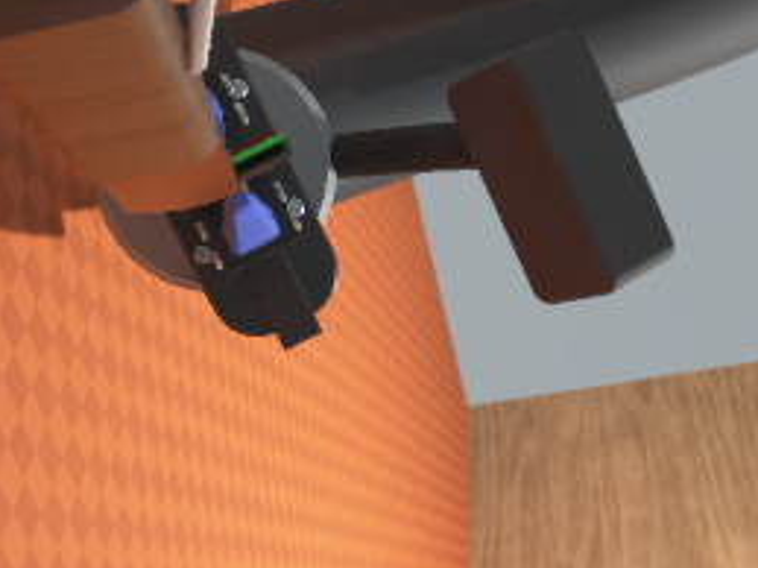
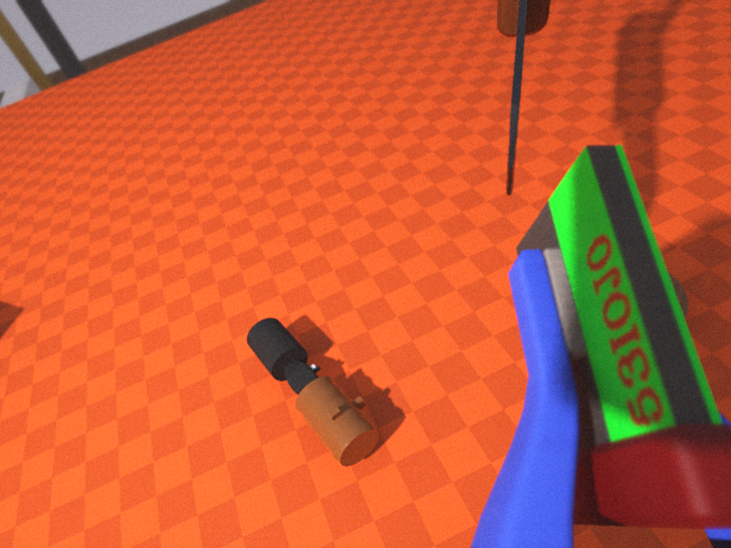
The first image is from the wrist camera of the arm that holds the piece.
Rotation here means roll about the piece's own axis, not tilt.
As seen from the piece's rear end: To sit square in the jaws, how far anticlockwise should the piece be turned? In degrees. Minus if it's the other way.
-9
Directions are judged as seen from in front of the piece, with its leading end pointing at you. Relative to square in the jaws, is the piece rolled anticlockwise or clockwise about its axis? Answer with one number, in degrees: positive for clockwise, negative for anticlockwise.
9
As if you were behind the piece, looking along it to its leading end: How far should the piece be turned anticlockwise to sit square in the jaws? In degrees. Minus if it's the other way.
-9
